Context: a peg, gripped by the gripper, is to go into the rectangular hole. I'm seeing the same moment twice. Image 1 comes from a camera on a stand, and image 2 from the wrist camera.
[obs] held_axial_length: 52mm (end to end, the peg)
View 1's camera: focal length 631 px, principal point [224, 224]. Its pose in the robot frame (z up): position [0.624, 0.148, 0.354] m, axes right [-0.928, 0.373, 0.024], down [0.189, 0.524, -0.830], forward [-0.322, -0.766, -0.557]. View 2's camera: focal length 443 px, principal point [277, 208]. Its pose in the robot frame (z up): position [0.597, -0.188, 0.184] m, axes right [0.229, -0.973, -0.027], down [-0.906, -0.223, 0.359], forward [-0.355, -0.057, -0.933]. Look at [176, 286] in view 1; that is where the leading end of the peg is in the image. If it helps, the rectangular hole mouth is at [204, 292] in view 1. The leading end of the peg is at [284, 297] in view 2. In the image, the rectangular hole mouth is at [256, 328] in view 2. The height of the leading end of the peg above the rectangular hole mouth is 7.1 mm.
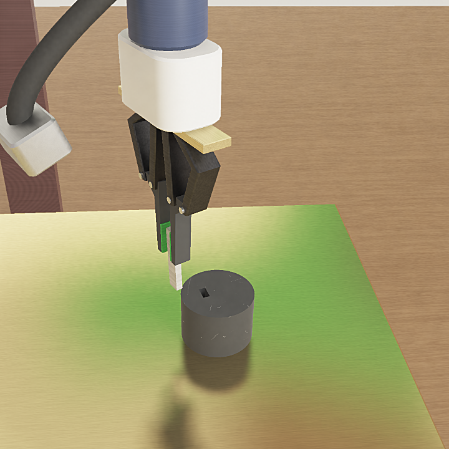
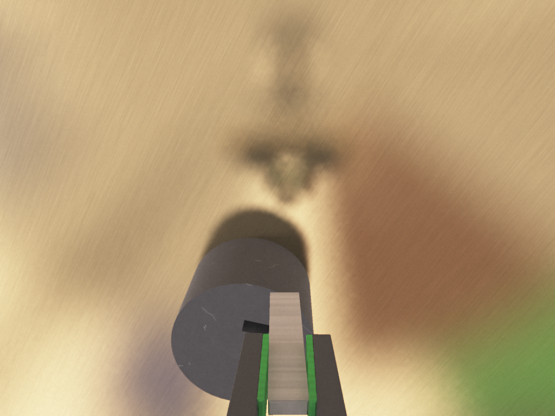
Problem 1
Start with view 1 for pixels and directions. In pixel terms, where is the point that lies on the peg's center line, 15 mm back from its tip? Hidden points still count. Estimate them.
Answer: [175, 270]
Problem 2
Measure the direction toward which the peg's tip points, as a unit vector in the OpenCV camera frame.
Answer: [0.01, 0.84, 0.54]
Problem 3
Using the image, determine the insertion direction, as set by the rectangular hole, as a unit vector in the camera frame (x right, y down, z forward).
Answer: [-0.02, 0.83, 0.56]
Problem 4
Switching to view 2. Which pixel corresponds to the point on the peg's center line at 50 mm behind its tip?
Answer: [288, 404]
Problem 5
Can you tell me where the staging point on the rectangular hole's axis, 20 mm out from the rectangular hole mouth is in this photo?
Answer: [252, 363]
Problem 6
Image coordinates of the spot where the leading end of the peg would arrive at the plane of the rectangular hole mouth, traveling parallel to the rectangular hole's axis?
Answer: [284, 287]
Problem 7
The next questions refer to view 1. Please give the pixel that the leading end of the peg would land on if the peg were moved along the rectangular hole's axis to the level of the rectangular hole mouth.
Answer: [176, 293]
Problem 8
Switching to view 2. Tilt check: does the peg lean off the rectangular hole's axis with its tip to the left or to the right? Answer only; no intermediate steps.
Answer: left
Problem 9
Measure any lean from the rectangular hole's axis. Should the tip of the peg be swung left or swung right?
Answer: It should be swung right.
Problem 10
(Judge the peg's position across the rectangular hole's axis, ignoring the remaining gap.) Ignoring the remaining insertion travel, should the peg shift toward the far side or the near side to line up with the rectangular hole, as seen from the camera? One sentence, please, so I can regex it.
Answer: It should shift toward the far side.
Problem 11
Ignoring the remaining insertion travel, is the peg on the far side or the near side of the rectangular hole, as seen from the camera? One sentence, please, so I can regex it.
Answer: It is on the near side.
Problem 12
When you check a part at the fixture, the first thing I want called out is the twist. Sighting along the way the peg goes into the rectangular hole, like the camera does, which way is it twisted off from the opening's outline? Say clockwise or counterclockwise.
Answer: counterclockwise
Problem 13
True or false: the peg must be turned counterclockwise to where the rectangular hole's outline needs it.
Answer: False
